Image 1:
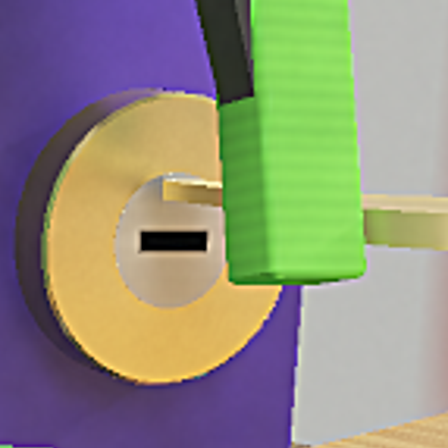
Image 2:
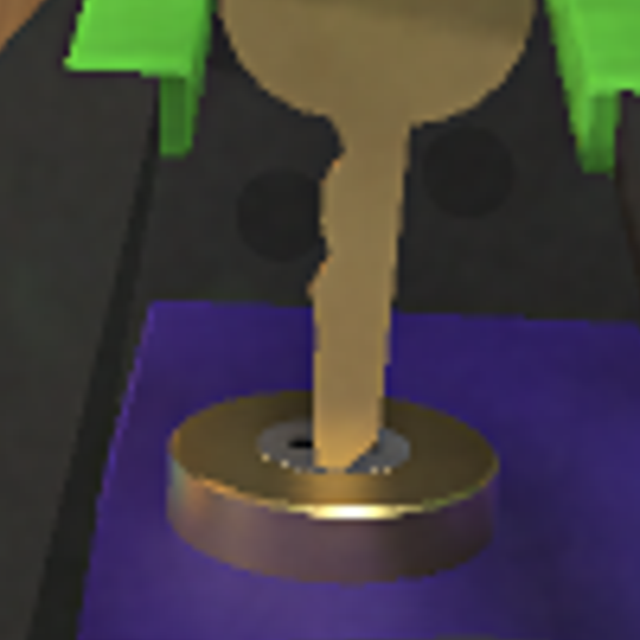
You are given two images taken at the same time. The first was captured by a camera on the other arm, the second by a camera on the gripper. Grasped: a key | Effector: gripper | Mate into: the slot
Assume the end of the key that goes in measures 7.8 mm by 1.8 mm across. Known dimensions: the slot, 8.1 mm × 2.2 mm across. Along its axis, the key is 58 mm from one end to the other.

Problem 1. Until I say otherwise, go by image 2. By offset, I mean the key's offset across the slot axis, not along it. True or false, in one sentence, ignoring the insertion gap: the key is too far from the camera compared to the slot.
False, it is not too far from the camera.
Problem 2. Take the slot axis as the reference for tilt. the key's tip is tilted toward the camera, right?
no
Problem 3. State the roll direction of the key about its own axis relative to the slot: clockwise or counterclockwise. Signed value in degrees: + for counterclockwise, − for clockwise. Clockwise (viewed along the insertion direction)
0
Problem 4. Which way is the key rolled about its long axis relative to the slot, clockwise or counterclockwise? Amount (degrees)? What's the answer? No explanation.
0 degrees
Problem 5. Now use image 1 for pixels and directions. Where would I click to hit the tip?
[181, 188]
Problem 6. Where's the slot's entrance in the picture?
[173, 240]
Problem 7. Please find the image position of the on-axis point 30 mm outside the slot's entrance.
[351, 284]
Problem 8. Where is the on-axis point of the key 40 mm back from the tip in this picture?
[416, 217]
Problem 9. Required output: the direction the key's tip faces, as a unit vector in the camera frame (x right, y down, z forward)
[-0.49, -0.07, 0.87]
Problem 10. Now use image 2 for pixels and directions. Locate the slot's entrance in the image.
[334, 445]
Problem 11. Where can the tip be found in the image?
[330, 464]
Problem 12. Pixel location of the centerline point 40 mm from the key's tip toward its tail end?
[374, 16]
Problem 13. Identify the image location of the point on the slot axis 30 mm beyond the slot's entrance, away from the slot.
[351, 114]
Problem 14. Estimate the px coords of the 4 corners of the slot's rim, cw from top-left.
[289, 438], [379, 443], [379, 452], [289, 447]
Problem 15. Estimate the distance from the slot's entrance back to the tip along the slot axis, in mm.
0.2 mm
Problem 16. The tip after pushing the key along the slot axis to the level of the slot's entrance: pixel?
[330, 467]
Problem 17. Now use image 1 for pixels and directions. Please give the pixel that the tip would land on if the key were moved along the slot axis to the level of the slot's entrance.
[180, 188]
